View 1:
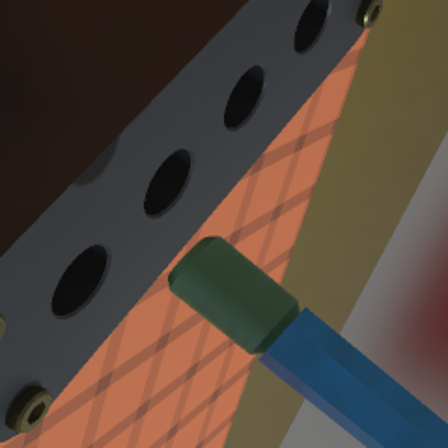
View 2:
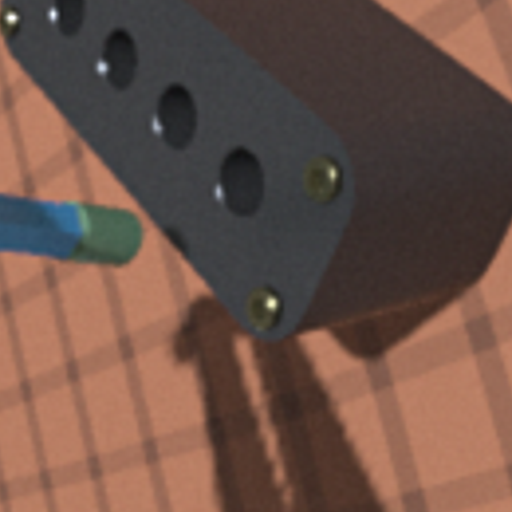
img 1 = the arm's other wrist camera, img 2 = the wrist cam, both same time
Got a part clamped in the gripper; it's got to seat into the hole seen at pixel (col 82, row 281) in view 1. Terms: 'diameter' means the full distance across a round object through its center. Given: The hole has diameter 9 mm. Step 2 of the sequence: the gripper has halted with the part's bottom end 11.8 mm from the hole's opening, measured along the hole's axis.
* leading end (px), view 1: [187, 256]
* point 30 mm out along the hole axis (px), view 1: [318, 405]
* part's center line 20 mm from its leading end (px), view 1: [335, 377]
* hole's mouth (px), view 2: [239, 183]
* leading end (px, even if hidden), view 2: [125, 238]
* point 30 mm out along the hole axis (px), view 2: [40, 205]
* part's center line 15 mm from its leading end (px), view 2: [45, 228]
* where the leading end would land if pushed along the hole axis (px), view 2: [196, 228]
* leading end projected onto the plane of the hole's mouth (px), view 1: [88, 205]
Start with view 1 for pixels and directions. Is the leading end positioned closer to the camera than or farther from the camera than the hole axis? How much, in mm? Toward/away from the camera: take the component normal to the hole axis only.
8.4 mm closer
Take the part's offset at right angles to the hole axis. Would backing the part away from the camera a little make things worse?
No
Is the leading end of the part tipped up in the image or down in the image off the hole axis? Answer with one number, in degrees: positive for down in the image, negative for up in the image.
-11
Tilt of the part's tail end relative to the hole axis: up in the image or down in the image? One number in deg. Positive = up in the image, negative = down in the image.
-11
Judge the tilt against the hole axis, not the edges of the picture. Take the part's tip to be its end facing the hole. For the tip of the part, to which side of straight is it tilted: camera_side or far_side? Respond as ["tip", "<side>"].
["tip", "camera_side"]
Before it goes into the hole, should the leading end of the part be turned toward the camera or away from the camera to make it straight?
away
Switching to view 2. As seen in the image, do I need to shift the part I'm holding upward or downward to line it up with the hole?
upward
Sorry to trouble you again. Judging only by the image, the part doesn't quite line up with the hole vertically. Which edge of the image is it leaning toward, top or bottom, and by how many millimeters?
Bottom, 5.2 mm
